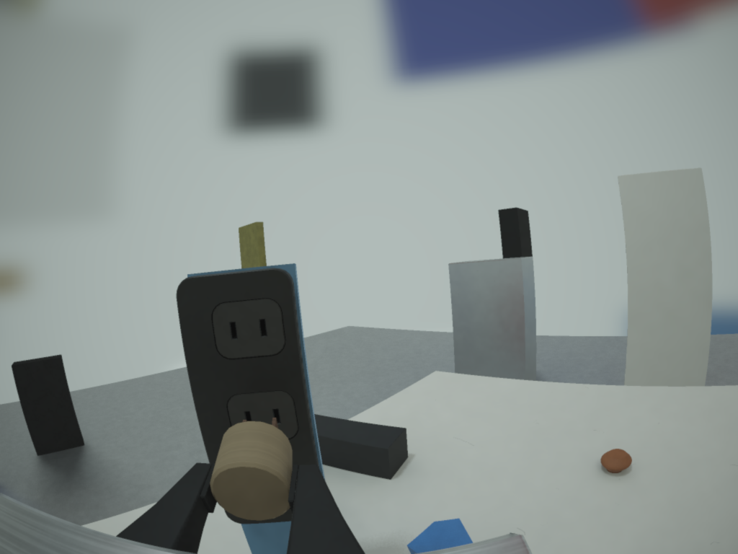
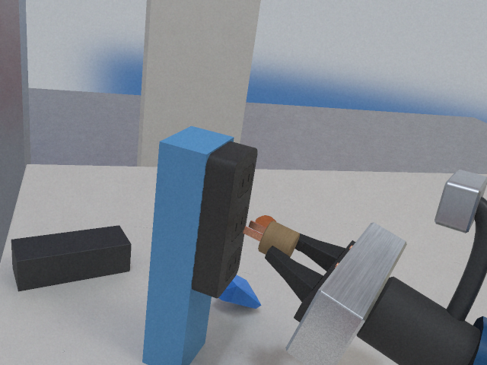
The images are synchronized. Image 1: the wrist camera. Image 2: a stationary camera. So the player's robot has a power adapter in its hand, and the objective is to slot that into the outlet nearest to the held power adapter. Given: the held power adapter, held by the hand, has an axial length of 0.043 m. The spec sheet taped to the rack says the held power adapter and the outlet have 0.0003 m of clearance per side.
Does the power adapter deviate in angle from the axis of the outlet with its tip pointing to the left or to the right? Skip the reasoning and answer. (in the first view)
Left
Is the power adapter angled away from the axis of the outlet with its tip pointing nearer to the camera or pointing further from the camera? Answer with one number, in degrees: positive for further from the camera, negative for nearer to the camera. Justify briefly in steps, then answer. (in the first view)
Tip at (260, 424)
30 mm back along its center line: (254, 471)
If it were straight, that would be at (253, 460)
The difference has a component of 10.6 px further from the camera
At about 2.32 px/mm, that's 10.6 / 2.32 = 4.6 mm
Its tail end leans asin(4.6 / 30) = 9° that way, so its tip points nearer to the camera
=> -9
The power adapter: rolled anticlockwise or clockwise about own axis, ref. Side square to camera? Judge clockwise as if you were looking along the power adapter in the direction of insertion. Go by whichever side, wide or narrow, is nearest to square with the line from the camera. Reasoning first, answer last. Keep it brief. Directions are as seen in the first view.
Across its tip, its midline runs from (244, 425) to (277, 423)
Square to the camera, that would run from (244, 421) to (277, 427)
So it's rolled about 18° anticlockwise
=> Anticlockwise
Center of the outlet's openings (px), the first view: (262, 417)
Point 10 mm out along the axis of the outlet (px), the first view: (260, 427)
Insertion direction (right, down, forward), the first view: [-0.19, -0.02, 0.98]
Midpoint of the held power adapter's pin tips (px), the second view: (246, 226)
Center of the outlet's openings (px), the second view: (239, 223)
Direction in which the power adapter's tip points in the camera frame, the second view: [-0.88, -0.41, 0.24]
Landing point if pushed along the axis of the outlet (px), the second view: (239, 224)
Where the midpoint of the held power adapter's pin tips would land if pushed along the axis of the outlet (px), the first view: (262, 418)
